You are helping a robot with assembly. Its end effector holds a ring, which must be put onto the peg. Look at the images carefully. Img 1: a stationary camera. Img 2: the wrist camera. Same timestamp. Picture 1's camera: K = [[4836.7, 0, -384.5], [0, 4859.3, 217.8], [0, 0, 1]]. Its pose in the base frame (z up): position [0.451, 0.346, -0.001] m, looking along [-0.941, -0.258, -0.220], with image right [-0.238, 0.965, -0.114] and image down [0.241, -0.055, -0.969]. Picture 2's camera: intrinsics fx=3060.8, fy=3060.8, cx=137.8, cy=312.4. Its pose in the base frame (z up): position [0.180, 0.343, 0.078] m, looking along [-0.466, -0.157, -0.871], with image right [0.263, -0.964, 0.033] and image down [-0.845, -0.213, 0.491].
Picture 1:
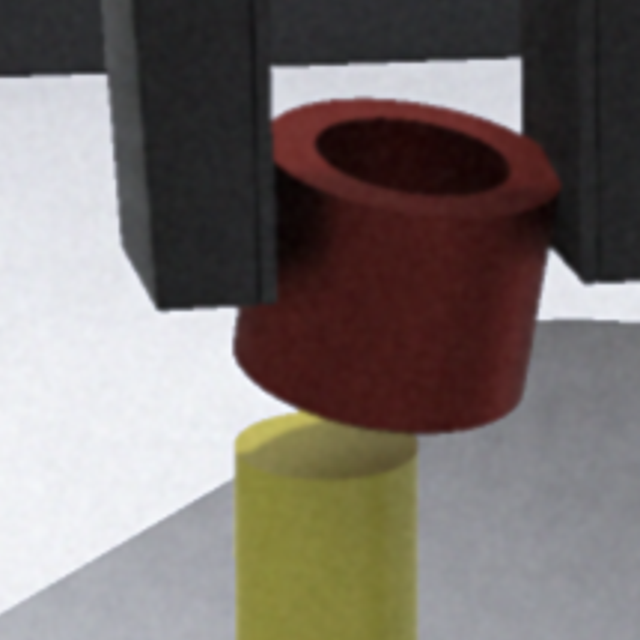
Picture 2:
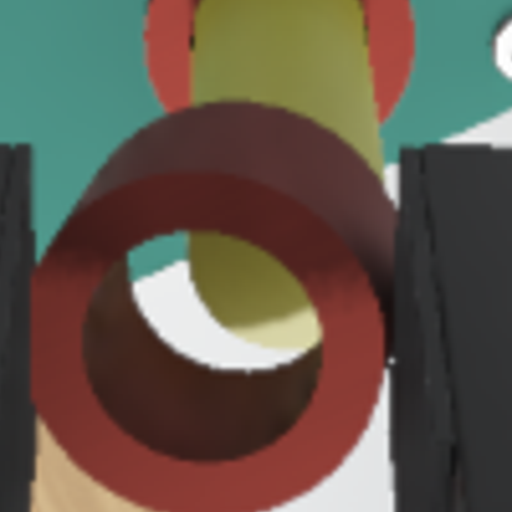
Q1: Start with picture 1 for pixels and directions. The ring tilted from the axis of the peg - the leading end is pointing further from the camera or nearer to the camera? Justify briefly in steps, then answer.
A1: Leading end at (376, 370)
10 mm back along its center line: (396, 251)
If it were straight, that would be at (377, 247)
The difference has a component of 2.6 px nearer to the camera
At about 4.52 px/mm, that's 2.6 / 4.52 = 0.6 mm
Its back end leans asin(0.6 / 10) = 3° that way, so its leading end points further from the camera
So: Further

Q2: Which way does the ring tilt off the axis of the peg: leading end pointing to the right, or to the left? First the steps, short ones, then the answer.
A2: Leading end at (376, 370)
10 mm back along its center line: (396, 251)
If it were straight, that would be at (377, 247)
The difference has a component of 19.6 px to the right
At about 13.32 px/mm, that's 19.6 / 13.32 = 1.5 mm
Its back end leans asin(1.5 / 10) = 9° that way, so its leading end points to the left
So: Left

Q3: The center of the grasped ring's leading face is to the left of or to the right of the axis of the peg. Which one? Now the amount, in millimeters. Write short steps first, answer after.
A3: Leading end at (376, 370), peg at (325, 444)
Gap along the axis ≈ 6.7 mm
Pushed straight on, it lands at (376, 451)
Its miss has a component of 51.1 px to the right
Scale that way ≈ 13.06 px/mm
Offset = 51.1 / 13.06 = 3.9 mm
So: Right, 3.9 mm
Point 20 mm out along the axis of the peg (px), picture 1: (325, 200)
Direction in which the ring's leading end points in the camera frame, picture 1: [-0.09, 0.91, 0.40]
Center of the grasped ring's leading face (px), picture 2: (239, 264)
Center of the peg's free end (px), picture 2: (291, 255)
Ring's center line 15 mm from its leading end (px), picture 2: (207, 334)
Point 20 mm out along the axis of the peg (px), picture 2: (297, 373)
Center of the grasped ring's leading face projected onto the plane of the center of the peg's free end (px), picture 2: (238, 227)

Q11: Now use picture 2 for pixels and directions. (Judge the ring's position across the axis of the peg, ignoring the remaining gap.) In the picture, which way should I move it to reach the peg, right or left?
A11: right

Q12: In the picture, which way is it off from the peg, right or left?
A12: left
